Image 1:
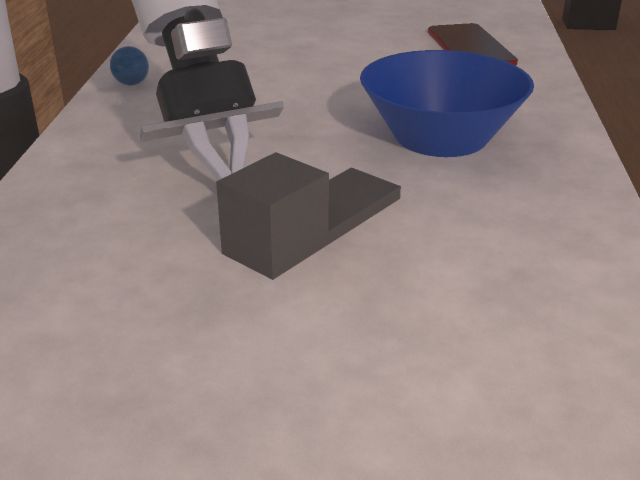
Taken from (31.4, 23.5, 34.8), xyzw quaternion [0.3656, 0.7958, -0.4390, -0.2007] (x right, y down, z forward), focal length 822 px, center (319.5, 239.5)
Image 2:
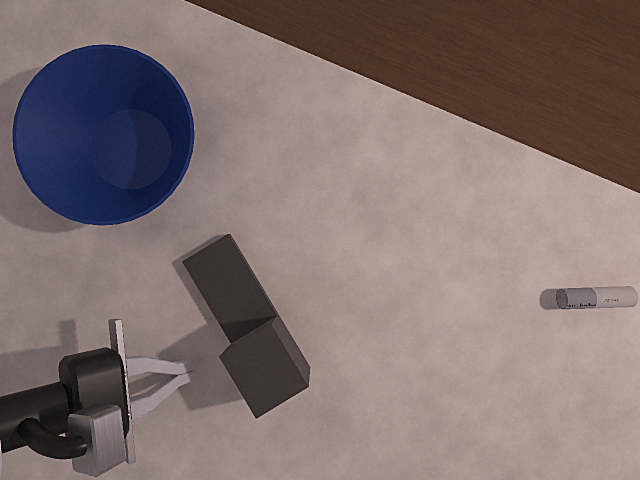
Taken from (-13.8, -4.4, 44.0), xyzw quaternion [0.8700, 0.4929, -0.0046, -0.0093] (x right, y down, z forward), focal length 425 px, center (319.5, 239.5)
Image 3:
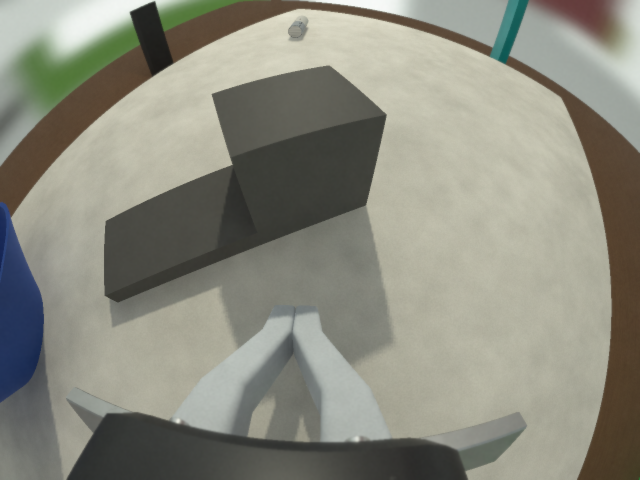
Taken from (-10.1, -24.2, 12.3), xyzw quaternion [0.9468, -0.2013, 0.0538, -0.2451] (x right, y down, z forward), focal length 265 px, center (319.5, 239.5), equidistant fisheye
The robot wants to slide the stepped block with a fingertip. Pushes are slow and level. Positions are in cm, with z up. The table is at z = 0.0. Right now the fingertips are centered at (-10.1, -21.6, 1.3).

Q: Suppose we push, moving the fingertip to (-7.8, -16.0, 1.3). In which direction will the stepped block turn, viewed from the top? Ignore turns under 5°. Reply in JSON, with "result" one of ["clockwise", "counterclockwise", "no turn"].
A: {"result": "counterclockwise"}

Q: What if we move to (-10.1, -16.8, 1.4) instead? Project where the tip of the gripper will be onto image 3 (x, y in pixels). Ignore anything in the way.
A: (259, 227)
